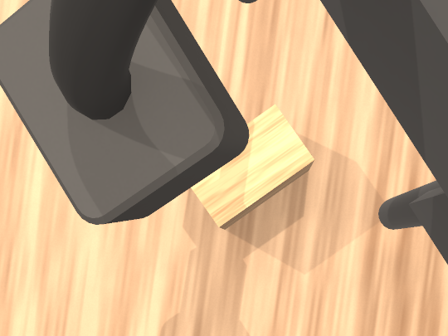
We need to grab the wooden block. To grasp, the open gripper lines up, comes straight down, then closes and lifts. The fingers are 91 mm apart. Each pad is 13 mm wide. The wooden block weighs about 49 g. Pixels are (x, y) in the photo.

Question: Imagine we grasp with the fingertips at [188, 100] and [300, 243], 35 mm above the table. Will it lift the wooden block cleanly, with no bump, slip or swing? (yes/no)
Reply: yes
